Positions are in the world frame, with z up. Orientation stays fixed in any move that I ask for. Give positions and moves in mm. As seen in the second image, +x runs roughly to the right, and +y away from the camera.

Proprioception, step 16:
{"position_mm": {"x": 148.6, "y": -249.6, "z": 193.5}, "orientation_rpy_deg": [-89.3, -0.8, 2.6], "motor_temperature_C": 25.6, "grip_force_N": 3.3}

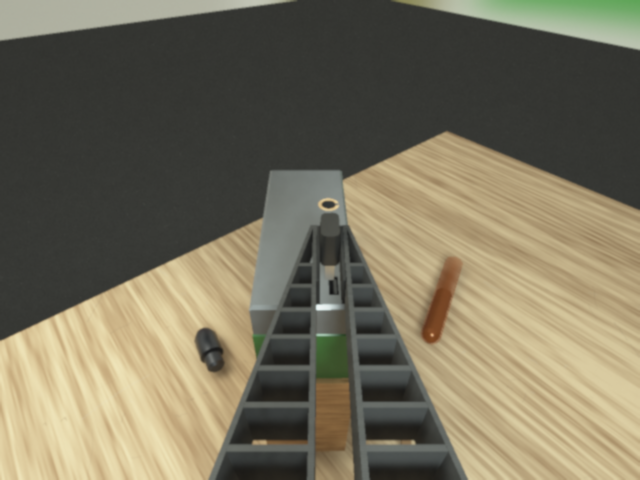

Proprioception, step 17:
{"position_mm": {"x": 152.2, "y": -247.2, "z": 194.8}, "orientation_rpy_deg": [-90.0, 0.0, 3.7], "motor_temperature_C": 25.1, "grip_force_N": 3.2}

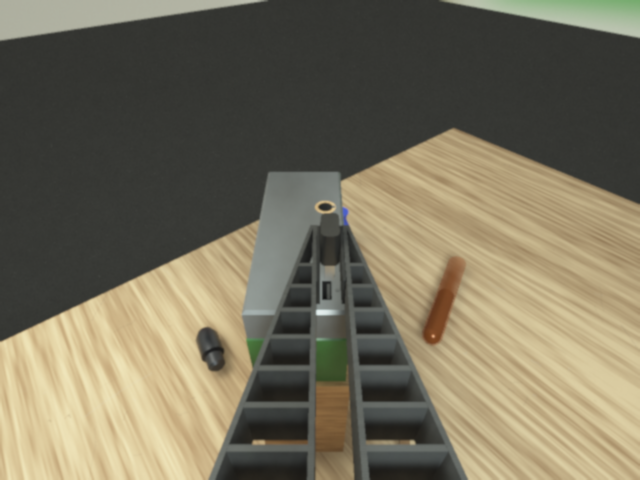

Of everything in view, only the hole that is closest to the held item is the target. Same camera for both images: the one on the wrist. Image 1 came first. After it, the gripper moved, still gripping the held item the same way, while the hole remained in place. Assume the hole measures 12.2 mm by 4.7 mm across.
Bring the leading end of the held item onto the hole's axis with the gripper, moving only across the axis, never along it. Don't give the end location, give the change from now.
{"x": -0.8, "y": -3.1, "z": 0.0}
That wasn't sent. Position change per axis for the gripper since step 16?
{"x": 3.6, "y": 2.4, "z": 1.3}
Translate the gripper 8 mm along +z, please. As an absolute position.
{"x": 152.2, "y": -247.2, "z": 202.8}
